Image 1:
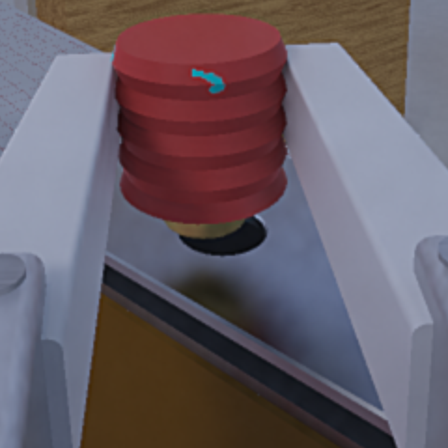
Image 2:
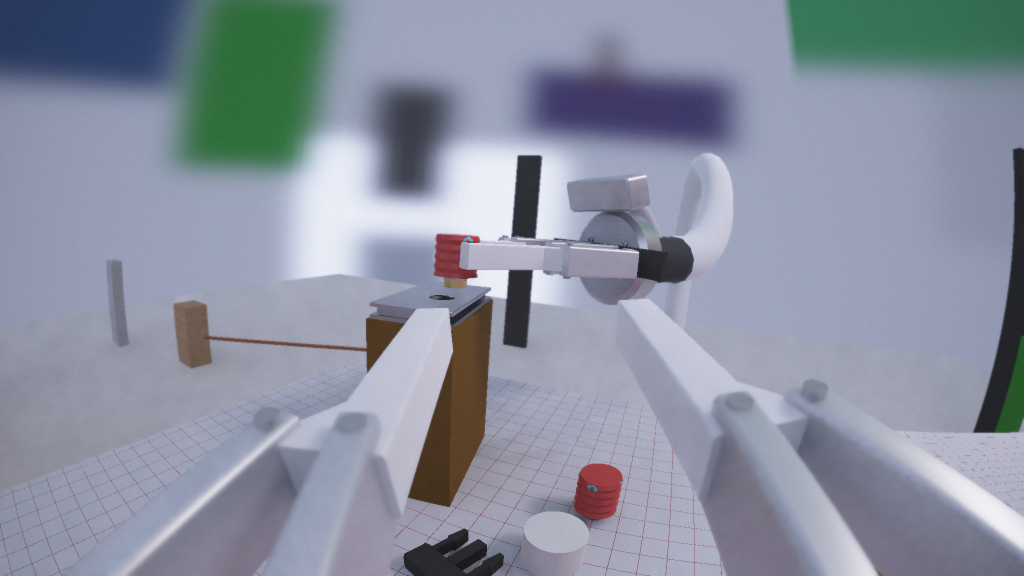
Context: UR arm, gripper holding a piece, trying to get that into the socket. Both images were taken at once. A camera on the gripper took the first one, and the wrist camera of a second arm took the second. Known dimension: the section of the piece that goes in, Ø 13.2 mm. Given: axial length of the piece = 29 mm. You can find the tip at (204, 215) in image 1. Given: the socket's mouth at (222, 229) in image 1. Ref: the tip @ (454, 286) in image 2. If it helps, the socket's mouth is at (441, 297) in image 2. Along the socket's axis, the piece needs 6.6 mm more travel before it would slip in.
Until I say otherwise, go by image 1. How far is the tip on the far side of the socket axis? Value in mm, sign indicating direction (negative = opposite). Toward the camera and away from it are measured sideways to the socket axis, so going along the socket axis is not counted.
-6.4

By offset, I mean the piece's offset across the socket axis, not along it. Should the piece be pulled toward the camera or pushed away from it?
pushed

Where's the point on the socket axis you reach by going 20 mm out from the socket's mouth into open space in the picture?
(219, 117)

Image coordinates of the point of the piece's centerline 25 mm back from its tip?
(199, 61)

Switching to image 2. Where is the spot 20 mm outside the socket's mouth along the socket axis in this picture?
(443, 262)

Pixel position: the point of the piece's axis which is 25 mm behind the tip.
(457, 241)

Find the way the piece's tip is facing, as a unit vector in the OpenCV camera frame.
[-0.08, 0.99, 0.15]

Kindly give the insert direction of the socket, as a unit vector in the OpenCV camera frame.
[-0.08, 0.99, 0.15]

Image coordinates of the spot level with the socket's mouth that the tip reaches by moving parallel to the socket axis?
(454, 298)

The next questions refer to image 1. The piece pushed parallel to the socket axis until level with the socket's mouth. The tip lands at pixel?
(205, 252)
